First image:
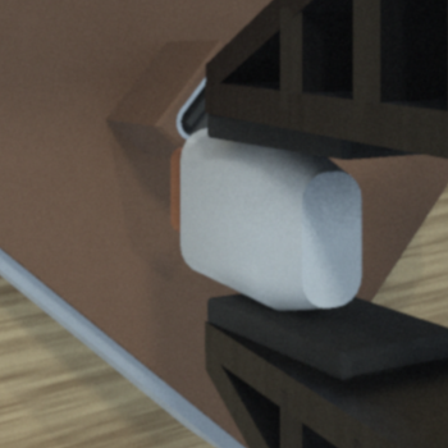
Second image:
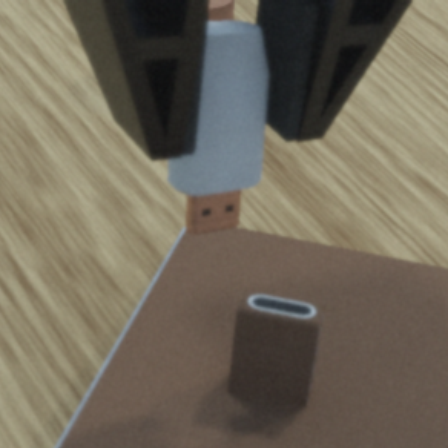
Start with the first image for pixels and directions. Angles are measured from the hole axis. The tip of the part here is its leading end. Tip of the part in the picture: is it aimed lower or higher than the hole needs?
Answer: higher
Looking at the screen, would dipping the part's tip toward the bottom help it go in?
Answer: Yes
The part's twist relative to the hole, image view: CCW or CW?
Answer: CCW
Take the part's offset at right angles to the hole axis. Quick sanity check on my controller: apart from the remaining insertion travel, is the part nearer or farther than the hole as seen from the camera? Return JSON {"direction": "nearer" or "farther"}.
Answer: {"direction": "nearer"}
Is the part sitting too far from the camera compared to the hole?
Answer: No
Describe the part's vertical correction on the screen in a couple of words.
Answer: Move it up
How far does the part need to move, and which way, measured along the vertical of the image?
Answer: 9.4 mm toward the top
